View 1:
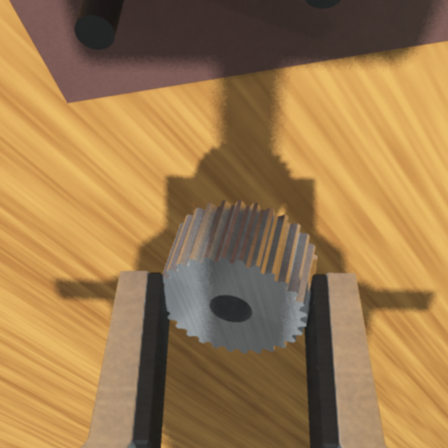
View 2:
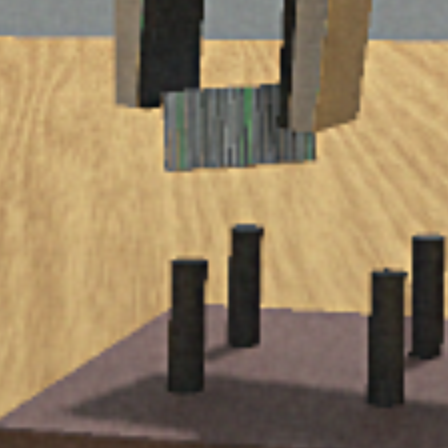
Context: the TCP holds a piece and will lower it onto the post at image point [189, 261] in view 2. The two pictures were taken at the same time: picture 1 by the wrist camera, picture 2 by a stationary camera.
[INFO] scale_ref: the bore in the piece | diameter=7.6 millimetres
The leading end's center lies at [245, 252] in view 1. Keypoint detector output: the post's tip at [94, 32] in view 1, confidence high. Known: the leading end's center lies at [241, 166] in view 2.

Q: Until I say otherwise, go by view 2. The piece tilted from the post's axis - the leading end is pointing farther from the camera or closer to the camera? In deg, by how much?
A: Closer, 9°
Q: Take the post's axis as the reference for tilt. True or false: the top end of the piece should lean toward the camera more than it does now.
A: True
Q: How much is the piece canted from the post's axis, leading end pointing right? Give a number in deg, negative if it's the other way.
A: 4
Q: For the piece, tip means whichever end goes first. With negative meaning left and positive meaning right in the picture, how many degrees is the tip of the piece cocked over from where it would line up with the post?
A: 4°
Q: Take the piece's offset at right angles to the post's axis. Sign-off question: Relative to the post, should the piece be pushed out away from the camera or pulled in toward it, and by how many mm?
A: Out away from the camera, 39.5 mm
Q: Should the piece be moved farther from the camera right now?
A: Yes
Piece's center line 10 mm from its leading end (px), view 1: [234, 293]
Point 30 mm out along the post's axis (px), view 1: [60, 160]
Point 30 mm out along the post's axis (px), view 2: [194, 106]
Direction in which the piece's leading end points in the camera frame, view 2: [0.07, 0.98, -0.18]
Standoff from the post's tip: 24.1 mm
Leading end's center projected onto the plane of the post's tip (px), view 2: [237, 304]
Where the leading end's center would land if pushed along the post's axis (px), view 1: [251, 158]
